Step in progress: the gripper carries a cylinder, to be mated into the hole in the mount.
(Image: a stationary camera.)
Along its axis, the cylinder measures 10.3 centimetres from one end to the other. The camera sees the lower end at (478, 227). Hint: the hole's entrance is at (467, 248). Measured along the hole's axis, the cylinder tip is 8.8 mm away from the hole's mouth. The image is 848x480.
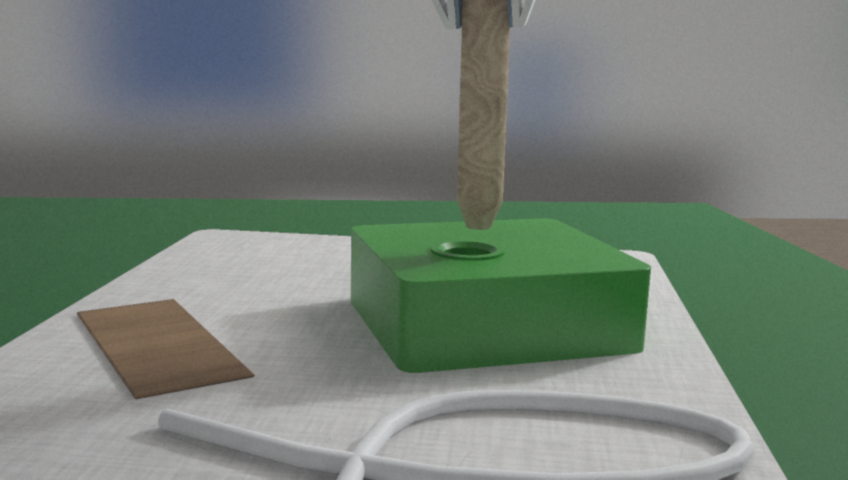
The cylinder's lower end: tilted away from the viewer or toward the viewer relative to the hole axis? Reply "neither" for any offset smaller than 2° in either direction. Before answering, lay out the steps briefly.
If it were straight, the cylinder would be seen about 78° from end-on
It's seen about 78° from end-on
Its tail end leans 78 - 78 = 0°
Answer: neither
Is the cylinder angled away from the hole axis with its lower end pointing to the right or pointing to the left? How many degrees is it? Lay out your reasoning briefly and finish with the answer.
Lower end at (478, 227)
50 mm back along its center line: (483, 97)
If it were straight, that would be at (484, 97)
The difference has a component of 0.8 px to the left
At about 2.66 px/mm, that's 0.8 / 2.66 = 0.3 mm
Its tail end leans asin(0.3 / 50) = 0° that way
Answer: 0°
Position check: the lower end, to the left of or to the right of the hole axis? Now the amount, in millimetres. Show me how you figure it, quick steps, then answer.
Lower end at (478, 227), hole at (467, 248)
Gap along the axis ≈ 8.8 mm
Pushed straight in, it lands at (477, 249)
Its miss has a component of 10.3 px to the right
Scale that way ≈ 2.55 px/mm
Offset = 10.3 / 2.55 = 4.0 mm
Answer: 4.0 mm right
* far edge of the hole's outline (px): (468, 242)
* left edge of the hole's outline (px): (443, 247)
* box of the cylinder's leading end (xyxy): [466, 224, 491, 229]
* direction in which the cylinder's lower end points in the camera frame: [-0.02, 0.97, 0.23]
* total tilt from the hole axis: 0°
